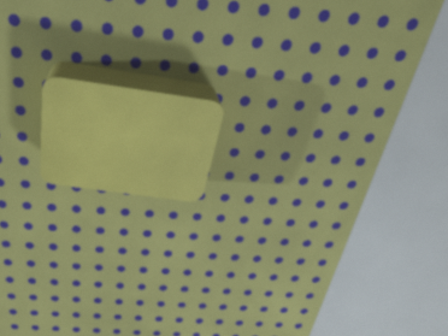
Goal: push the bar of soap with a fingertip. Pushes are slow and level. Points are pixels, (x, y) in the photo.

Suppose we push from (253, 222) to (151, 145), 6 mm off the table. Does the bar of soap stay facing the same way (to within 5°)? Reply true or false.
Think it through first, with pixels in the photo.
In the photo, it goes mostly left.
The center of mass is at (129, 134). Projected to the push's height, it's at (129, 129).
The push's line passes through the center of mass.
Pushing left, through the center of mass, slides it with almost no turn.
Answer: true
